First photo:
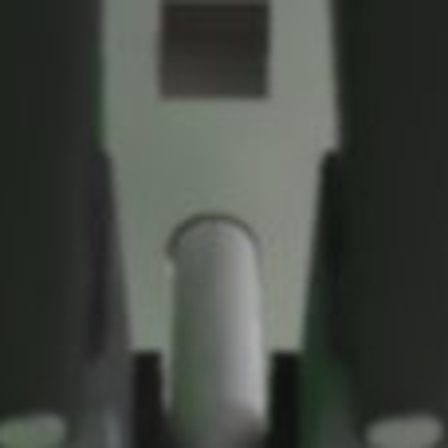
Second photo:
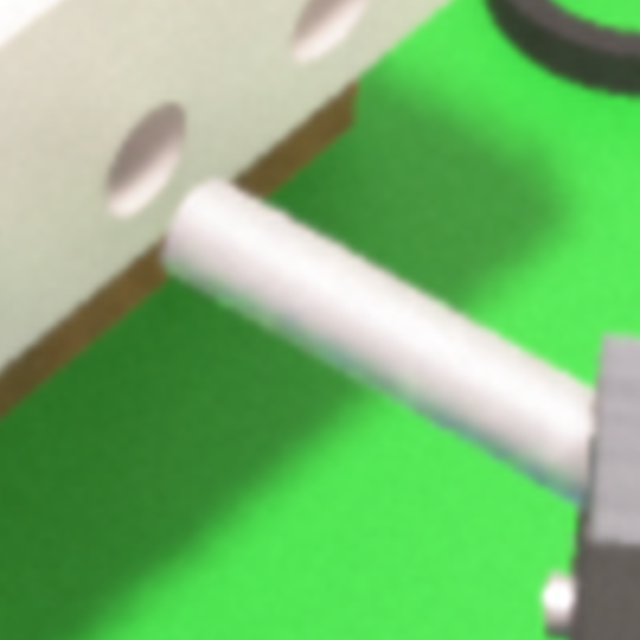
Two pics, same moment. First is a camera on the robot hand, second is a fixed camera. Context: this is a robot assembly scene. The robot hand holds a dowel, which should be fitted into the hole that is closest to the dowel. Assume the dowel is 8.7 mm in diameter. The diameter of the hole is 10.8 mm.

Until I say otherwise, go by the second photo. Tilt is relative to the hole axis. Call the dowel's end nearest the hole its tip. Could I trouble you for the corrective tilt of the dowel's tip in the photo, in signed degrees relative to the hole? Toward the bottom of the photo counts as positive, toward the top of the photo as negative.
-2°
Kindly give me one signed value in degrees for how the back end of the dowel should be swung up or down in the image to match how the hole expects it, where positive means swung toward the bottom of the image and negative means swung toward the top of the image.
+2°
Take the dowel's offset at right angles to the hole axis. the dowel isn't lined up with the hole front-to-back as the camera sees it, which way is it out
forward, toward the camera
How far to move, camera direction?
2.4 mm away from the camera.
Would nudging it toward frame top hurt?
No
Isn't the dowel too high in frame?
No
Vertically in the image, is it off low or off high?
Low
